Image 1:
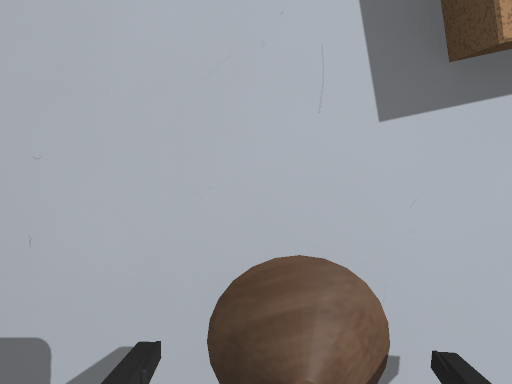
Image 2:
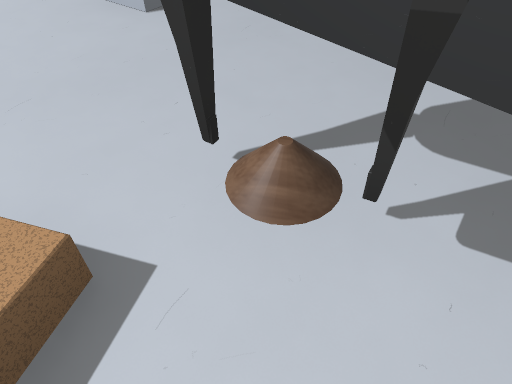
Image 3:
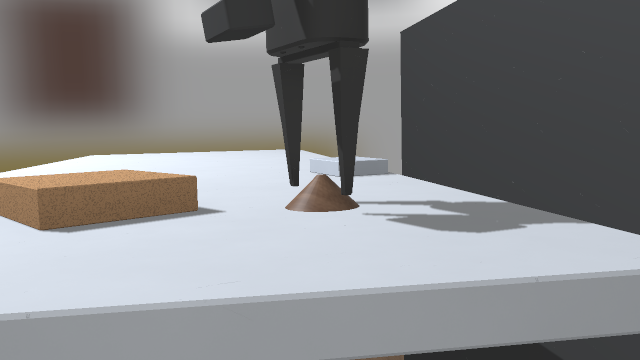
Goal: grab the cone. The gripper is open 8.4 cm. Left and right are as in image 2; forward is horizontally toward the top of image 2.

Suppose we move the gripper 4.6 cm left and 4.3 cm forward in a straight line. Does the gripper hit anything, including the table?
Yes.
